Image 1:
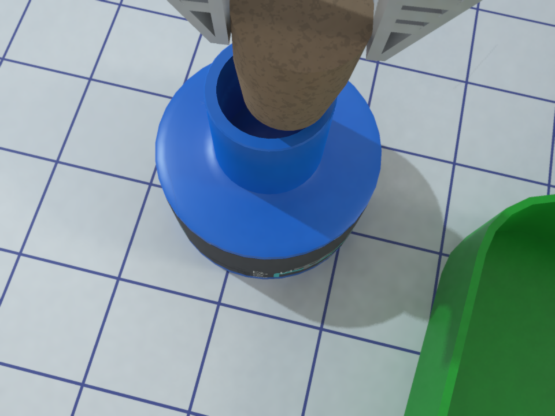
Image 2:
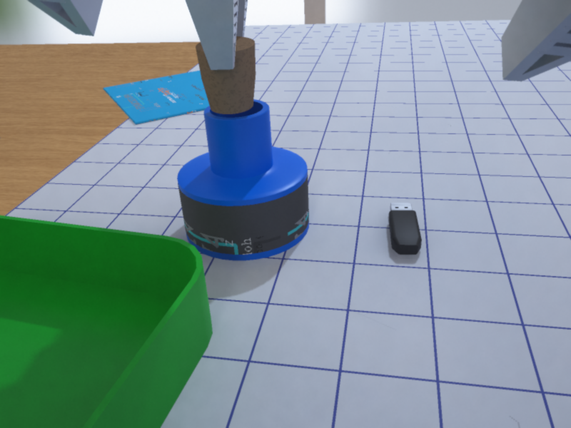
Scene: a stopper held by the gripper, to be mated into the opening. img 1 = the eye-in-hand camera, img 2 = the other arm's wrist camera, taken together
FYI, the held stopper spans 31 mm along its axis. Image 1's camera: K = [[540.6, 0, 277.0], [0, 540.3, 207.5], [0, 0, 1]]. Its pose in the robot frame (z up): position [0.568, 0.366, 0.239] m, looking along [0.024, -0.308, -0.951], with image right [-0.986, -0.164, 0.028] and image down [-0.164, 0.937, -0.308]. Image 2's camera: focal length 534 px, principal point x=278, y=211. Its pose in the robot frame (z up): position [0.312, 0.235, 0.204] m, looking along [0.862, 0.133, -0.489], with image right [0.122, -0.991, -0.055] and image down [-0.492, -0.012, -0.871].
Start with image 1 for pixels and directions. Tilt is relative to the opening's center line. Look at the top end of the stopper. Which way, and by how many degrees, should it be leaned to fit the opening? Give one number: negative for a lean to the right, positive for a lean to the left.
+3°
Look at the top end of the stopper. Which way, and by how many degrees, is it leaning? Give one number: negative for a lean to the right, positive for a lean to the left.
-3°
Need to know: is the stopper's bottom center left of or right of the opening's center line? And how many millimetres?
Right, 4.1 mm
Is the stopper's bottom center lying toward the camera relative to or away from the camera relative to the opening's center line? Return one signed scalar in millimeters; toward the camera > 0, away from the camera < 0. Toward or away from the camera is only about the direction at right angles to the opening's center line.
1.8
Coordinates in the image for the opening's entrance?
x=270, y=89
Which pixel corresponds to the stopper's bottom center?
x=286, y=90
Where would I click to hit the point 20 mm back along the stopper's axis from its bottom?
x=296, y=43
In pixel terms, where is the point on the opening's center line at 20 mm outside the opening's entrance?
x=272, y=42
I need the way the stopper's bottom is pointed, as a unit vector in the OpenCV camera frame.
[-0.09, 0.31, 0.95]
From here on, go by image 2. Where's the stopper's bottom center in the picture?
x=231, y=105
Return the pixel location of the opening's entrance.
x=236, y=108
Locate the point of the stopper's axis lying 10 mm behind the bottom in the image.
x=229, y=87
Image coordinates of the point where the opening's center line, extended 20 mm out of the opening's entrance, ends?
x=232, y=70
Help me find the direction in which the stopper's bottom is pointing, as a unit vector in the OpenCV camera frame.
[0.05, 0.84, 0.54]
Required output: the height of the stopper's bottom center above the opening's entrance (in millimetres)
2.9 mm
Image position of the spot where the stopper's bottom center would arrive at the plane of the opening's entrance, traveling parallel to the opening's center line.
x=232, y=111
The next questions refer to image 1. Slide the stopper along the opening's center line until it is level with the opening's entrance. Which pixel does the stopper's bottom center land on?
x=286, y=96
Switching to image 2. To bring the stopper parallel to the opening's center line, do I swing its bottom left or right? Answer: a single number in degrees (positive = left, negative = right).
0
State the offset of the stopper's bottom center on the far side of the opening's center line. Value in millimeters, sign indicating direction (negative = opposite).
-3.8
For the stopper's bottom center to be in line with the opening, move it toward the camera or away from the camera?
Away
